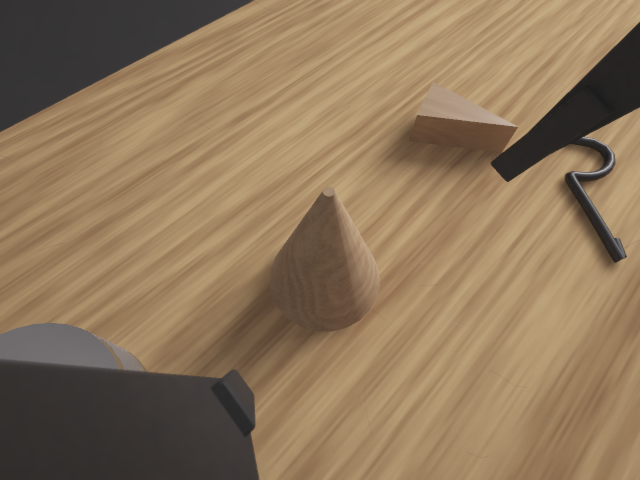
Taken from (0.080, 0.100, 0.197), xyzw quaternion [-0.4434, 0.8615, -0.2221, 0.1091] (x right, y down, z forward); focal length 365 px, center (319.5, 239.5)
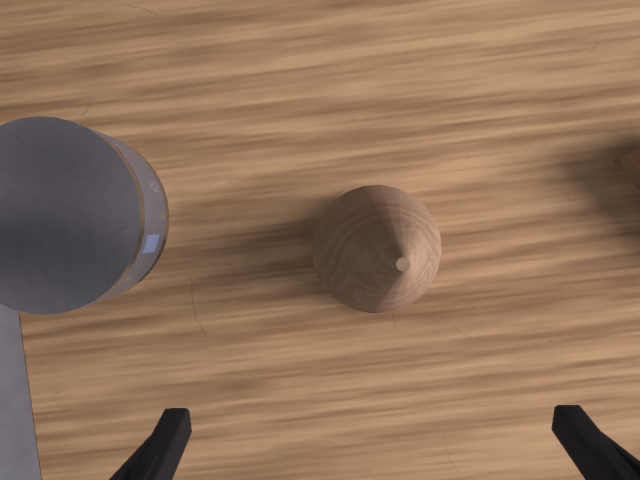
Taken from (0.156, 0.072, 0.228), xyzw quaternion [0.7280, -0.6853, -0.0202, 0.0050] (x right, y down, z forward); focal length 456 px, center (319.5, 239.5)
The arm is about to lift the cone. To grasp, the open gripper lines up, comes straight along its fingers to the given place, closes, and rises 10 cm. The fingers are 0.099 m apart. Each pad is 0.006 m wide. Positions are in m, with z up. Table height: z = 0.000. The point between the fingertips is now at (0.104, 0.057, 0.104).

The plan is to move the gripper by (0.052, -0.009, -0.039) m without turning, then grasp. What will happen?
It slips out as the fingers close.

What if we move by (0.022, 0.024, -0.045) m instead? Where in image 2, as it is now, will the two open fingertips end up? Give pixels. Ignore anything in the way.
(165, 306) and (431, 302)

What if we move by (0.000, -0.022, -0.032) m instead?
(281, 384) and (570, 381)

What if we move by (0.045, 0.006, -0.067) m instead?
(231, 246) and (468, 242)

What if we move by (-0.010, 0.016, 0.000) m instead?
(130, 452) and (488, 450)

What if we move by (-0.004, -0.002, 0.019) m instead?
(175, 472) and (601, 470)
